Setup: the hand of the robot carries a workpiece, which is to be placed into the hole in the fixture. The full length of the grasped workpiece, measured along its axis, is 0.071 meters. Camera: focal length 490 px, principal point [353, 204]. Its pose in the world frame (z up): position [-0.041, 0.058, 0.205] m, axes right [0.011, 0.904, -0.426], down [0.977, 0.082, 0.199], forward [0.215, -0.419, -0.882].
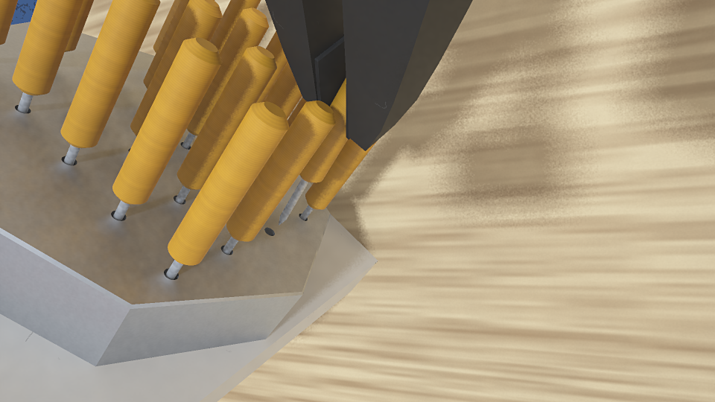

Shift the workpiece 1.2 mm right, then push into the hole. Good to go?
No. That move goes the wrong way. Swing the workpiece's tail end 4° right and 8° to the far side, pivoting on its leading end. Shift the workpiece 1.2 mm left. Then guide it straight in.

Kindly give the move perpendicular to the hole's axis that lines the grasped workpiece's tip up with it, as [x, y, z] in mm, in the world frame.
[-0.7, -0.9, 0.2]

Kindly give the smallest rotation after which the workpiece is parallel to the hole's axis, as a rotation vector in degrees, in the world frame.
[-6, -7, -1]

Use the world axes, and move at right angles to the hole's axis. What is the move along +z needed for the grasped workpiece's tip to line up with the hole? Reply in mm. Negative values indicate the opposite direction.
0.2
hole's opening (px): [269, 231]
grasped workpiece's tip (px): [279, 224]
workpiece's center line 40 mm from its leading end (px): [331, 135]
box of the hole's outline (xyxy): [264, 227, 274, 236]
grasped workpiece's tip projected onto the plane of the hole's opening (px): [272, 233]
